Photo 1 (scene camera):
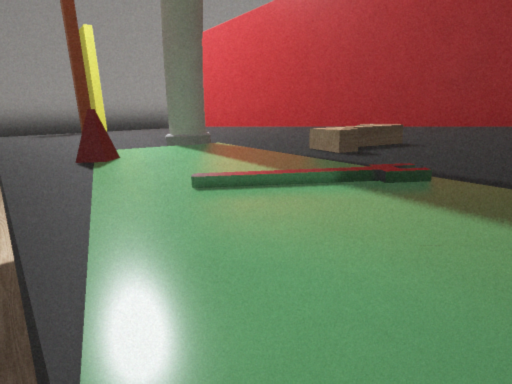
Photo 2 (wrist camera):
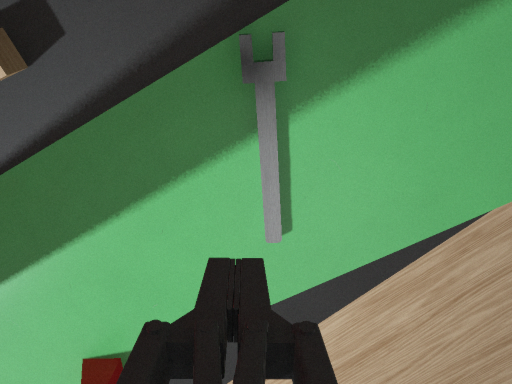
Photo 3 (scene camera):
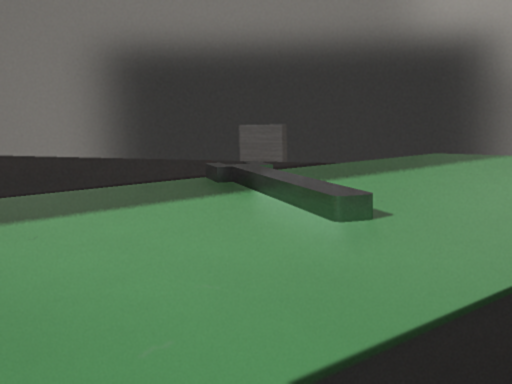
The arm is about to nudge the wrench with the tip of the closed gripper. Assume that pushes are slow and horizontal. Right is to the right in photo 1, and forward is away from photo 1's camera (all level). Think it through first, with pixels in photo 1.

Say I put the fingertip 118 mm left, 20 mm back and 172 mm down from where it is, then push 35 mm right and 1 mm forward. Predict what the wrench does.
Center of mass: (317, 175)
Path: (166, 181) to (213, 179)
The line of the push goes through the center of mass.
That leaves almost no lever to turn it.
Answer: It slides along with almost no turn.
